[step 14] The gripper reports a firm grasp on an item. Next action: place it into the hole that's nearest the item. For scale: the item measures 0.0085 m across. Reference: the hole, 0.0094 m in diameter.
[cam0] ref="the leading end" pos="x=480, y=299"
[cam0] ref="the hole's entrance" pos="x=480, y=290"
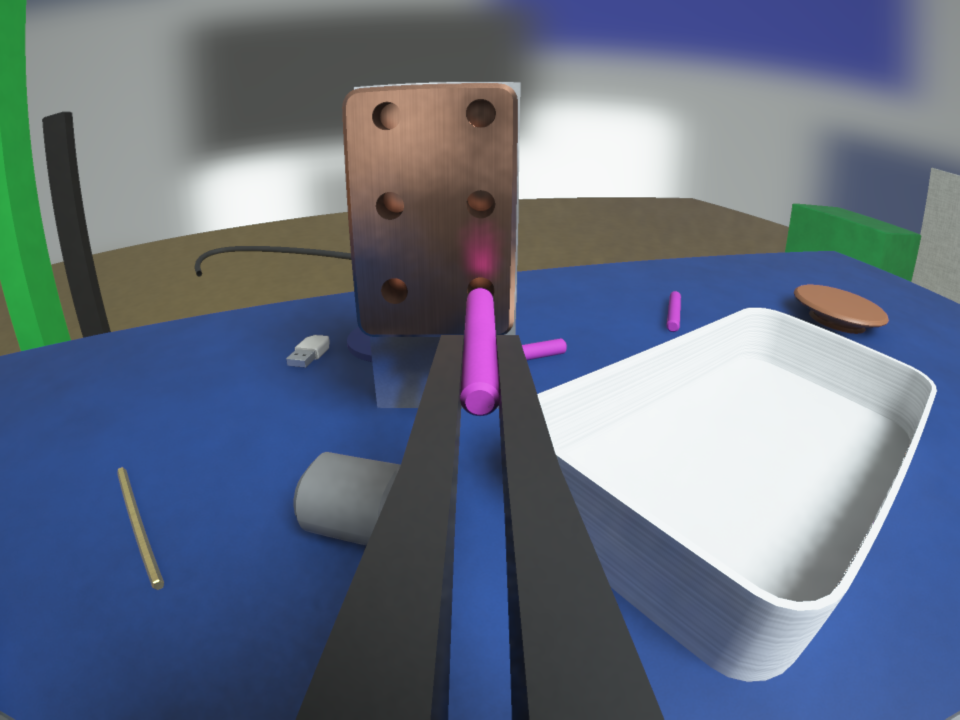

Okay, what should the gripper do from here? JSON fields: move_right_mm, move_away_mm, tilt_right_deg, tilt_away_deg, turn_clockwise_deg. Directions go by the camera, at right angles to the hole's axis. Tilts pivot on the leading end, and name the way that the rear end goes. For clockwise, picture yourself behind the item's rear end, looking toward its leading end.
{"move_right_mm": 0.3, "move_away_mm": 0.1, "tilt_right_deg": 0, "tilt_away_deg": 0, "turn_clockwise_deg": 0}
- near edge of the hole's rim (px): x=480, y=277
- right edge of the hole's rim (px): x=494, y=290
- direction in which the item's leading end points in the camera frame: [0.00, -0.45, 0.89]
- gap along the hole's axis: 9.6 mm
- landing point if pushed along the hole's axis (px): x=480, y=290
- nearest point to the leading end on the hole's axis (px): x=480, y=300
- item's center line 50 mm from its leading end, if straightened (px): x=480, y=372
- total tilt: 0°
